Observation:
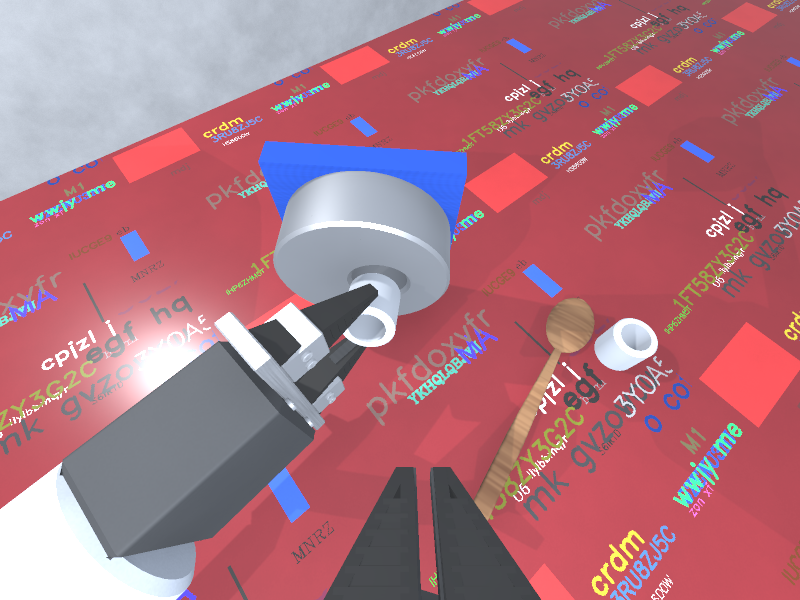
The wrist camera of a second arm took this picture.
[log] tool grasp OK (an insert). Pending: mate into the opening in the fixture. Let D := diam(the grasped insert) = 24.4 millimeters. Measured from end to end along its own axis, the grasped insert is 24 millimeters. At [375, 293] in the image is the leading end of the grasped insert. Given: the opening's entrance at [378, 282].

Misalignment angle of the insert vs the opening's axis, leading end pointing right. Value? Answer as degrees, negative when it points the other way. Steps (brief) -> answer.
Leading end at [375, 293]
20 mm back along its center line: [368, 322]
If it were straight, that would be at [370, 332]
The difference has a component of 3.6 px left
At about 2.28 px/mm, that's 3.6 / 2.28 = 1.6 mm
Its rear end leans asin(1.6 / 20) = 5° that way, so its leading end points right
=> 5

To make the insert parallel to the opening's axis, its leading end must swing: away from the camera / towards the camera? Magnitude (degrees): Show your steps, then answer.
If it were straight, the insert would be seen about 61° from end-on
It's seen about 40° from end-on
Its rear end leans 61 - 40 = 21° towards the camera, so its leading end points away from the camera
=> 21° towards

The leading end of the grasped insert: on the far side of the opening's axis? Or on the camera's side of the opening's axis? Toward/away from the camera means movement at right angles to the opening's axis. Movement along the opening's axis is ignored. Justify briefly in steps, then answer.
Leading end at [375, 293], opening at [378, 282]
Gap along the axis ≈ 5.3 mm
Pushed straight in, it lands at [376, 284]
Its miss has a component of 1.7 px away from the camera
Scale that way ≈ 1.06 px/mm
Offset = 1.7 / 1.06 = 1.6 mm
=> far side

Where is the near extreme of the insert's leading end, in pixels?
[378, 273]

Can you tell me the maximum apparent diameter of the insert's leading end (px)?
51

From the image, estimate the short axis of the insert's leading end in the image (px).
39

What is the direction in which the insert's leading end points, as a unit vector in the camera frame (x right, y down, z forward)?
[0.10, -0.64, 0.76]
